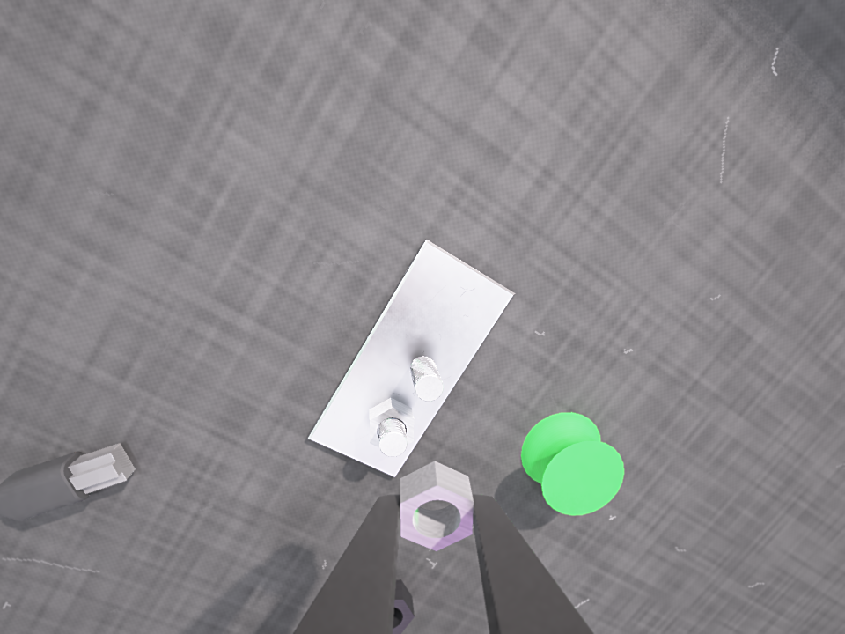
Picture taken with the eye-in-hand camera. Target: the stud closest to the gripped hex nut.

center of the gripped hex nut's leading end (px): (434, 492)
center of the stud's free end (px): (429, 388)
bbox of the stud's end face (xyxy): [415, 375, 443, 401]
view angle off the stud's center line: 26°
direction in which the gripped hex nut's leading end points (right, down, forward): [-0.04, -0.33, 0.94]
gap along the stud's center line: 44.2 mm
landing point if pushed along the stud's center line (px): (414, 406)
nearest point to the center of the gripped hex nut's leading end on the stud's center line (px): (455, 467)
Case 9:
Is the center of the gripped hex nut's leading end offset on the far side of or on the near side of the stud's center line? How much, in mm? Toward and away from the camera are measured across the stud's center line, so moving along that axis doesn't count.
5.0 mm to the far side
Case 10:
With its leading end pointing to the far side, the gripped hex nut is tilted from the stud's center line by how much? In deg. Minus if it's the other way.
-2
